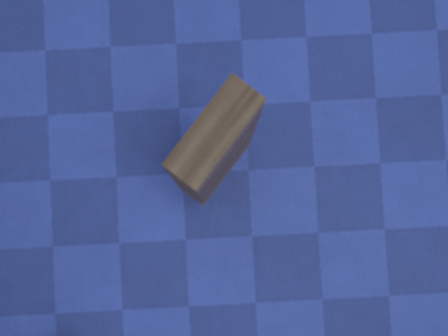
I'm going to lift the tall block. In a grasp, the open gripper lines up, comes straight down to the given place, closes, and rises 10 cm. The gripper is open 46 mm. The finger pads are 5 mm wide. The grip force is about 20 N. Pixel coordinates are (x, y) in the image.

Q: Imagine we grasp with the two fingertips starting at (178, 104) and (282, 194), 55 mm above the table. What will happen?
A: It's held firmly, and lifts cleanly.
